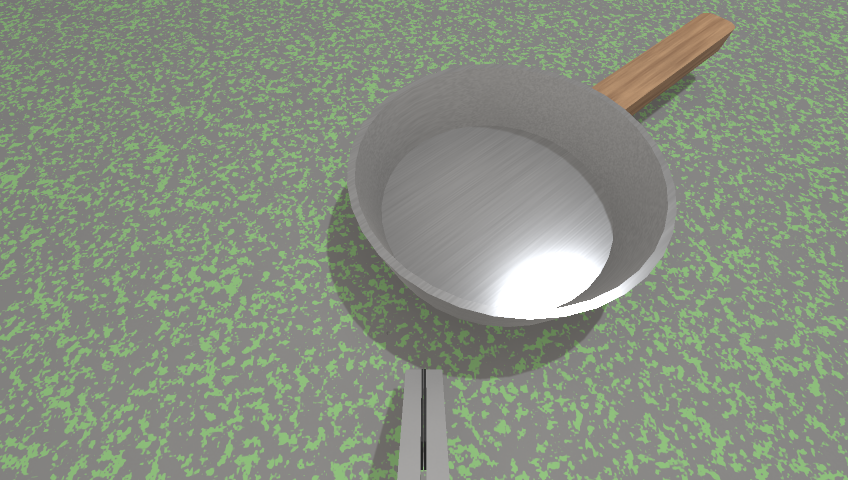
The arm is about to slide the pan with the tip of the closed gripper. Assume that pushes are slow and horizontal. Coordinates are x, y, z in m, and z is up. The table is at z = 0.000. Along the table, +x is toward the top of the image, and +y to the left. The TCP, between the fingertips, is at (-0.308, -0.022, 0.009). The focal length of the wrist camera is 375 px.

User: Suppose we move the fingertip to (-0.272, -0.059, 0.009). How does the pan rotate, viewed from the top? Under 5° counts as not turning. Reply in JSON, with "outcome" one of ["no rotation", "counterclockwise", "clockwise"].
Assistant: {"outcome": "counterclockwise"}

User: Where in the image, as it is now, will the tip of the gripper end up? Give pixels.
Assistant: (506, 297)
